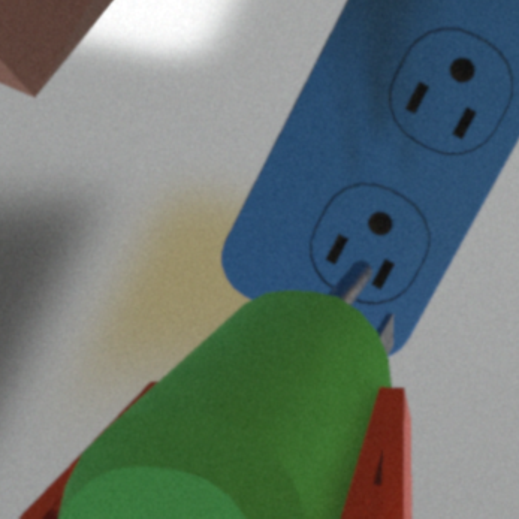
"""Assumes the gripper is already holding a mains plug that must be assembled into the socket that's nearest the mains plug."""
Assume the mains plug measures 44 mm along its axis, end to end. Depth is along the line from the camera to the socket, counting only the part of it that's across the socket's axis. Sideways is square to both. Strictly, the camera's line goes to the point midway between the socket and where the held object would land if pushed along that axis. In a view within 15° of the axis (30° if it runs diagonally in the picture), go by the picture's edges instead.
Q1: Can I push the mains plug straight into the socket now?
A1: No. Swing the mains plug's back end 6.4 degrees right and 4.1 degrees farther from the camera, pivoting on its leading end. Turn it 28.8 degrees clockwise, as seen from its back end. Move the mains plug 4.8 mm left. Then push it straight in.
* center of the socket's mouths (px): (369, 244)
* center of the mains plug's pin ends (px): (361, 300)
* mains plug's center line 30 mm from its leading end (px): (252, 452)
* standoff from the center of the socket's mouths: 14.1 mm
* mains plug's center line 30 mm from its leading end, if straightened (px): (265, 479)
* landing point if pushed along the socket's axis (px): (387, 252)
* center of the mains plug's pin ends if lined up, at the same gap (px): (341, 290)
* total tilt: 7.6 degrees
